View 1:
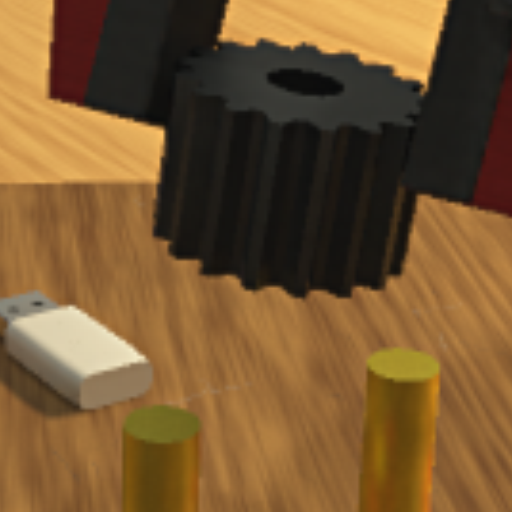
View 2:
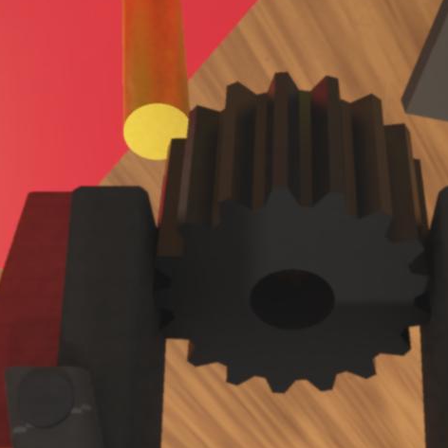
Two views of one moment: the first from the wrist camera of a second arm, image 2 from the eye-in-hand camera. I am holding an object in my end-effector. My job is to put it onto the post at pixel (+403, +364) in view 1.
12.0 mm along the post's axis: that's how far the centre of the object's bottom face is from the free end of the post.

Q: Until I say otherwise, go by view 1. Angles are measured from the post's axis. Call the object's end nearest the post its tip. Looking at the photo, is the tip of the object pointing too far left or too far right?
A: It's pointing too far left.

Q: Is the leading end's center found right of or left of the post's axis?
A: left

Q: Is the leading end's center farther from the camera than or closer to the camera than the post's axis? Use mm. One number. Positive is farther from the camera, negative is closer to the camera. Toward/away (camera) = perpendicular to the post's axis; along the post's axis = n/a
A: 2.1

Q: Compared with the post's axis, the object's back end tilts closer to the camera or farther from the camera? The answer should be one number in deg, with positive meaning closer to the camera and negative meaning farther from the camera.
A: 1.0

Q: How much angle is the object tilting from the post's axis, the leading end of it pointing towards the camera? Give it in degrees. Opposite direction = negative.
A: -1.0
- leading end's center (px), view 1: (278, 241)
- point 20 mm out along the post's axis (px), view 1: (416, 183)
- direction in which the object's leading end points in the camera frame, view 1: [-0.12, 0.93, 0.35]
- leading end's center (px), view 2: (292, 181)
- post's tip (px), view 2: (157, 132)
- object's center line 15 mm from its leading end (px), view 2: (292, 282)
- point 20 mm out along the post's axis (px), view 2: (163, 251)
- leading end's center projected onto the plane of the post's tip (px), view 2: (280, 114)
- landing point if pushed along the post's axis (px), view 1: (274, 346)
